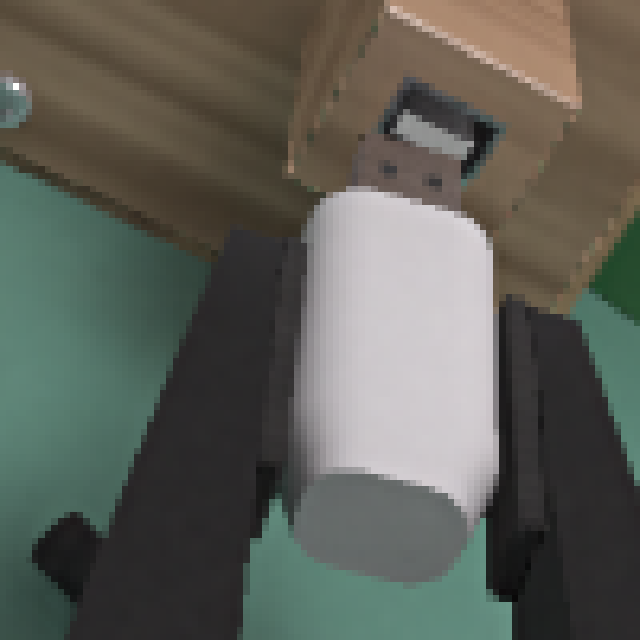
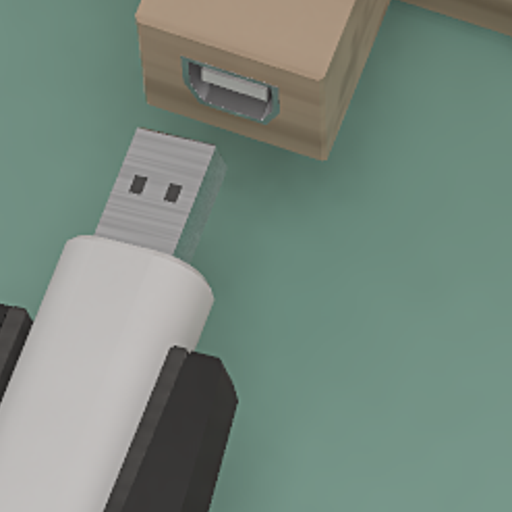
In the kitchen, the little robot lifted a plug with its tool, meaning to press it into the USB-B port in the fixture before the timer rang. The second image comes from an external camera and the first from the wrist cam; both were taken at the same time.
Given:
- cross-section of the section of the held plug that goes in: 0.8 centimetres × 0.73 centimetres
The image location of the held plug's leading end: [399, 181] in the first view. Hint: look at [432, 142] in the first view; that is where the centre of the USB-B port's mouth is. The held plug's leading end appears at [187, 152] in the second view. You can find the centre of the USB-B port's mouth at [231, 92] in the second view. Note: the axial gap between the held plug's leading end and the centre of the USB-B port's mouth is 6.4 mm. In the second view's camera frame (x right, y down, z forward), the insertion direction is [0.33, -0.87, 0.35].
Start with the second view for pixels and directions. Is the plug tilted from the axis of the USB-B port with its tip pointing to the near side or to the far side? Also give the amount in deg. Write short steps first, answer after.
Tip at [187, 152]
30 mm back along its center line: [71, 442]
If it were straight, that would be at [69, 437]
The difference has a component of 3.9 px to the far side
At about 3.5 px/mm, that's 3.9 / 3.5 = 1.1 mm
Its back end leans asin(1.1 / 30) = 2° that way, so its tip points to the near side
Answer: Near side, 2°

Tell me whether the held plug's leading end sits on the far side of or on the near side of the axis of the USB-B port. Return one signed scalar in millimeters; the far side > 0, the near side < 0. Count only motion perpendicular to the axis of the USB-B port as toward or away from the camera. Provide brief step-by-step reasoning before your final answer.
The second view: tip at [187, 152], USB-B port at [231, 92]
The first view: tip at [399, 181], USB-B port at [432, 142]
Let g be the gap along the axis, d the offset away from the second view's camera, and s the offset to the right in the second view
s ≈ -1.6 mm
In the second view it looks 6.7 mm out along the axis: 0.91 g + 0.4 d = 6.7
In the first view it looks -2.6 mm across the axis (right is positive): -0.66 d + 0.75 s = -2.6
Solving: g = 6.4 mm, d = 2.1 mm
Answer: 2.1

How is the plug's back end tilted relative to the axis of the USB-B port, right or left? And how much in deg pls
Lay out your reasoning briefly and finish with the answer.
Tip at [187, 152]
30 mm back along its center line: [71, 442]
If it were straight, that would be at [69, 437]
The difference has a component of 3.8 px right
At about 11.11 px/mm, that's 3.8 / 11.11 = 0.3 mm
Its back end leans asin(0.3 / 30) = 1° that way, so its tip points left
Answer: Right, 1°

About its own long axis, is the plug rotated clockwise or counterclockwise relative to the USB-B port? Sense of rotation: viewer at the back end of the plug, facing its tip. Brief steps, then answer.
Across its tip, its midline runs from [148, 143] to [226, 161]
Matched to the USB-B port, that would run from [147, 139] to [227, 165]
So it's rolled about 12° counterclockwise
Answer: Counterclockwise

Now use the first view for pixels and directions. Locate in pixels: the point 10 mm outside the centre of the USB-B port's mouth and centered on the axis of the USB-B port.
[432, 195]

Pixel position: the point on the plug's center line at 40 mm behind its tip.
[383, 475]

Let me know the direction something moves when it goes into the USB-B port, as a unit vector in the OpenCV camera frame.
[-0.02, -0.47, 0.89]

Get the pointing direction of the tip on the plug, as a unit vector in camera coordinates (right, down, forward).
[0.00, -0.50, 0.87]

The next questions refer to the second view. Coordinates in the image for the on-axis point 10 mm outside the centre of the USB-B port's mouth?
[193, 185]

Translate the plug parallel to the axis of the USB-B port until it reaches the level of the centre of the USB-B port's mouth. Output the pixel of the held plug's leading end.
[211, 94]

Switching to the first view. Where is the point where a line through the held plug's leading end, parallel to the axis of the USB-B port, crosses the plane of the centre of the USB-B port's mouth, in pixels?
[400, 148]

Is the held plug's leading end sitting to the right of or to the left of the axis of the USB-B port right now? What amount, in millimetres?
Left, 2.6 mm

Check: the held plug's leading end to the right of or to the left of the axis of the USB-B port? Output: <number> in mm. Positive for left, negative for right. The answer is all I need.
2.6

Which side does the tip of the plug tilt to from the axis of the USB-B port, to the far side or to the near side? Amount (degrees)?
Near side, 2°

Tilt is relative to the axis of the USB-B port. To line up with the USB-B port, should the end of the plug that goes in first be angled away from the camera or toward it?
away
